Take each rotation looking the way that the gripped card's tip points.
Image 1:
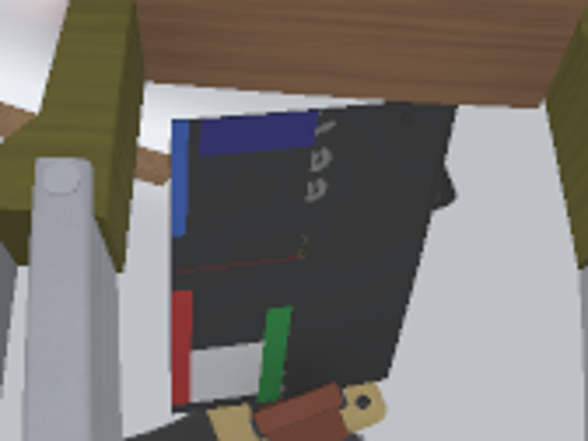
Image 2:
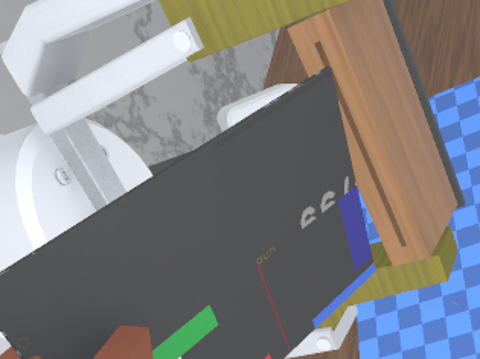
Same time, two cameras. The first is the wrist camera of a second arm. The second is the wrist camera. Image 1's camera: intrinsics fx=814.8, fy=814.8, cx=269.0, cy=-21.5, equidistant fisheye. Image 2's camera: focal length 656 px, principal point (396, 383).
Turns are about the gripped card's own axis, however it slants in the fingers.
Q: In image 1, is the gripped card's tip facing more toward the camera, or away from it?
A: Toward

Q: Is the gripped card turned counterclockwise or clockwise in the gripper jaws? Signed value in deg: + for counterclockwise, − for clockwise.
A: +14
